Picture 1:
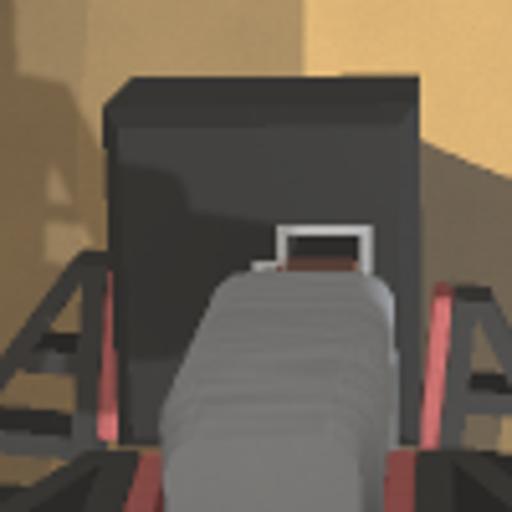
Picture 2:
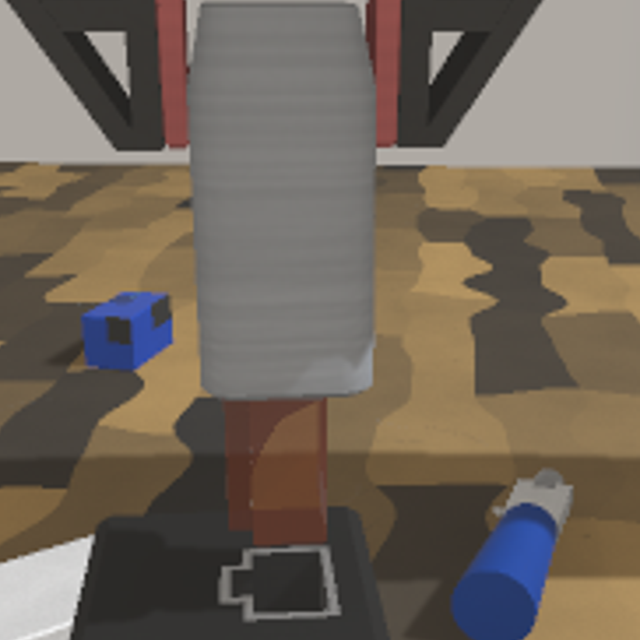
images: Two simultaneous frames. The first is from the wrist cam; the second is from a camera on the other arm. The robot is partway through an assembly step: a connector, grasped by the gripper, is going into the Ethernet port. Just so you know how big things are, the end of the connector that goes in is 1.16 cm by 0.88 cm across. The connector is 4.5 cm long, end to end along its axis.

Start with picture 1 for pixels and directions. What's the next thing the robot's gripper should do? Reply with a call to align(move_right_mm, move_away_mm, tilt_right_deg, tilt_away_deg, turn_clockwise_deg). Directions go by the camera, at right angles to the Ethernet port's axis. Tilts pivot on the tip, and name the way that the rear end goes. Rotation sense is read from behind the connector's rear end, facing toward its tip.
align(0.0, 0.0, 0, 0, 0)
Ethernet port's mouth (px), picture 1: (324, 296)
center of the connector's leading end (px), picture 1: (319, 320)
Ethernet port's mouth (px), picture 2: (289, 581)
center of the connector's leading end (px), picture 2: (287, 518)
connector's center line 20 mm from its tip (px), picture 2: (283, 312)
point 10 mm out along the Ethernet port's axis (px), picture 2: (287, 486)
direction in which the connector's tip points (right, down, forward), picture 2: [0.00, 0.93, 0.37]
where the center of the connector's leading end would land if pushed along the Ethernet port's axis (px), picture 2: (289, 581)
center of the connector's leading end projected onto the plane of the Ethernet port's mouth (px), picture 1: (324, 296)
